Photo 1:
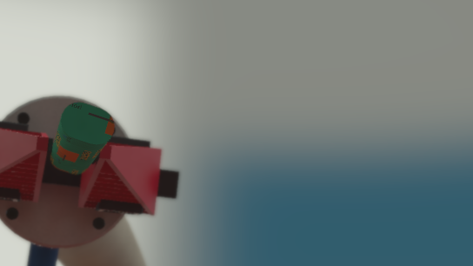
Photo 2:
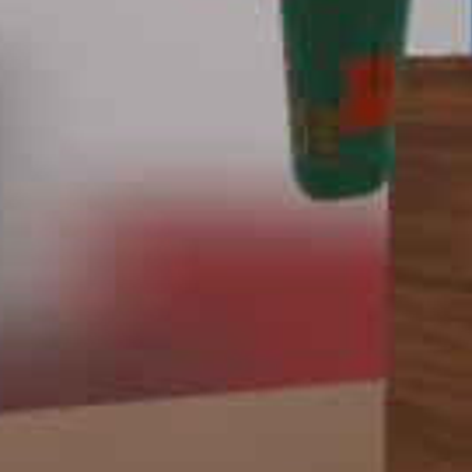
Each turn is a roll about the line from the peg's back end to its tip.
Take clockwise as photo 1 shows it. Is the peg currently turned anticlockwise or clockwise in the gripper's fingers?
Clockwise
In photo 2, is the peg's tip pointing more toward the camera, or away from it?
Away
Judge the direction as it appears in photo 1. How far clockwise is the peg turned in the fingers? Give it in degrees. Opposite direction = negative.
11
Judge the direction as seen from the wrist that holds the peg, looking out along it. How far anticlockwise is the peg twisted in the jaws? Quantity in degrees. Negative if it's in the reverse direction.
11
